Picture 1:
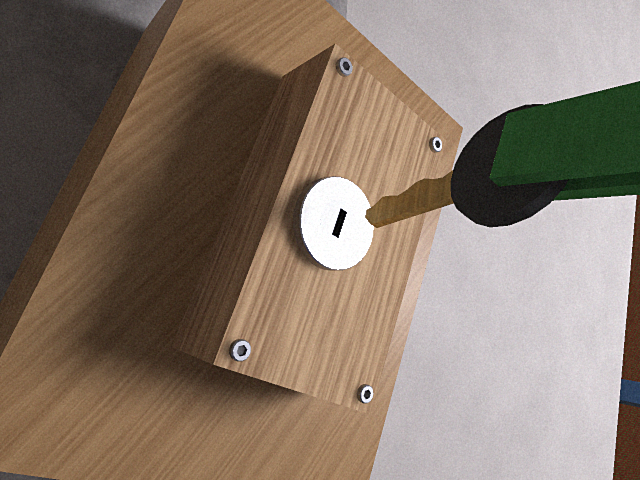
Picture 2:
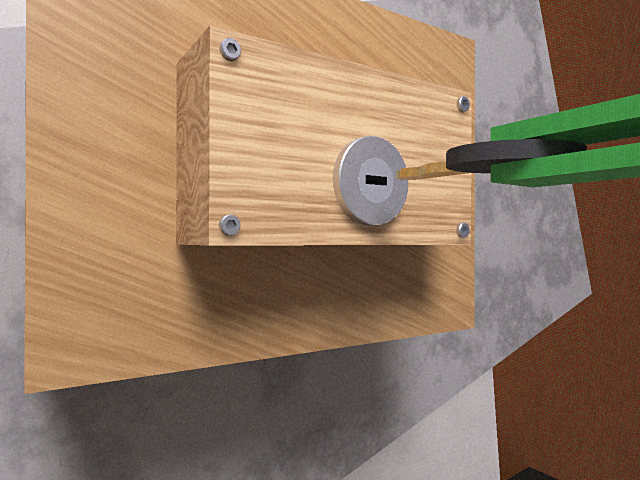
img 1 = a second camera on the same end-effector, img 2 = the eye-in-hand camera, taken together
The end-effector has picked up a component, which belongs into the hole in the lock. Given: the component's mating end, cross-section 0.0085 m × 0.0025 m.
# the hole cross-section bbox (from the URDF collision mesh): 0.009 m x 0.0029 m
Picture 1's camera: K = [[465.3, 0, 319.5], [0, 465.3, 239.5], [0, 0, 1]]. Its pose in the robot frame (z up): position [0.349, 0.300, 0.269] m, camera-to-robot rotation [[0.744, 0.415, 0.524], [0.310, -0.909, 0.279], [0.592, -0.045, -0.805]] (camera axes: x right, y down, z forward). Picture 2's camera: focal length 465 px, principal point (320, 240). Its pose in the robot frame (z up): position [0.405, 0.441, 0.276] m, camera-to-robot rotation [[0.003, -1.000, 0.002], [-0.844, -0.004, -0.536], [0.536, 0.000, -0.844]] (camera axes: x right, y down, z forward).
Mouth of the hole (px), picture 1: (339, 223)
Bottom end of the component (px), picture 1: (368, 215)
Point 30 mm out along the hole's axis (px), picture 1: (414, 214)
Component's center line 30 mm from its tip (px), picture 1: (457, 183)
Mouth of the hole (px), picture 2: (376, 180)
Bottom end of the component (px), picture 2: (399, 175)
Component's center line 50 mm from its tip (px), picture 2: (540, 154)
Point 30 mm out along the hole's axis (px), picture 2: (448, 168)
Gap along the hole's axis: 12.5 mm
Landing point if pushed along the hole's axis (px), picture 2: (372, 180)
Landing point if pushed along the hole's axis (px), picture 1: (340, 219)
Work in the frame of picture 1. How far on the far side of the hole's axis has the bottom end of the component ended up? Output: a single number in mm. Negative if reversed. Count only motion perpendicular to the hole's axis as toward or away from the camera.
0.7
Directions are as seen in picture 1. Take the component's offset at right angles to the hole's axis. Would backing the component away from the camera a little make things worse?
Yes
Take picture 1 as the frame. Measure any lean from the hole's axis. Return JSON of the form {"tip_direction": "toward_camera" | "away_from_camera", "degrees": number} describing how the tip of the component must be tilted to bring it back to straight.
{"tip_direction": "away_from_camera", "degrees": 2}
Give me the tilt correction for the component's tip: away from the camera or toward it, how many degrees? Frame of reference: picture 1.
Away from the camera, 2°
